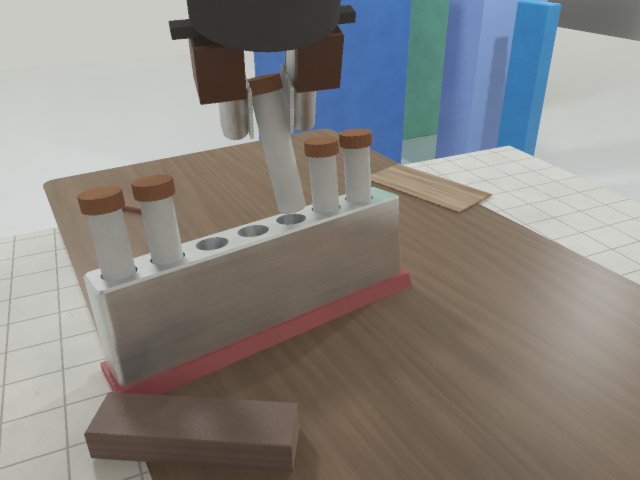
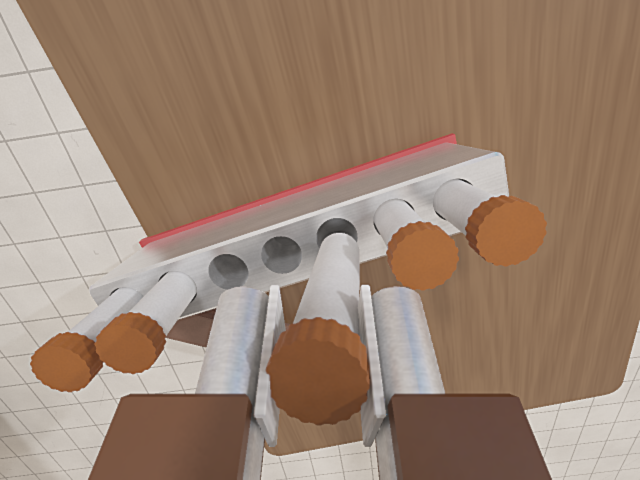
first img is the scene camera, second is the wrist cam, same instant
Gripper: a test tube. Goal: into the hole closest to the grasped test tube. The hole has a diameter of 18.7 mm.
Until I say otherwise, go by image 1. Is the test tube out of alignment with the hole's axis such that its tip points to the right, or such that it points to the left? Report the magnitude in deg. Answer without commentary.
7° right
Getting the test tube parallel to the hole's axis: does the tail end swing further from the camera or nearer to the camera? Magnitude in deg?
1° nearer
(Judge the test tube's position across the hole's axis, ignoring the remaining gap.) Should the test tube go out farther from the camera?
Yes
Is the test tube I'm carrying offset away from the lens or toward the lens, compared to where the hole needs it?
It's offset toward the lens.
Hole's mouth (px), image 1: (291,219)
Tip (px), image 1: (292,209)
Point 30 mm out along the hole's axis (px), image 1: (286,172)
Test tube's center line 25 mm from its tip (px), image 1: (283,169)
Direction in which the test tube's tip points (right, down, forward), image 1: [0.20, 0.91, 0.37]
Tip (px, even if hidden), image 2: (339,251)
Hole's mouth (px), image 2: (336,237)
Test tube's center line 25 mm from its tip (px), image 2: (335,274)
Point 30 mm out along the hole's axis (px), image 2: (340,266)
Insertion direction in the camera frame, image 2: [0.00, -0.35, 0.94]
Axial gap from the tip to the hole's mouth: 7.5 mm
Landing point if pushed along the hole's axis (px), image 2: (338,244)
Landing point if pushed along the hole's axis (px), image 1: (293,220)
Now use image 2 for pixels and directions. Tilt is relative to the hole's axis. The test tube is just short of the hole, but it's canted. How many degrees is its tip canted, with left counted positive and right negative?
-6°
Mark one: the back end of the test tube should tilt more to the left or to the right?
right
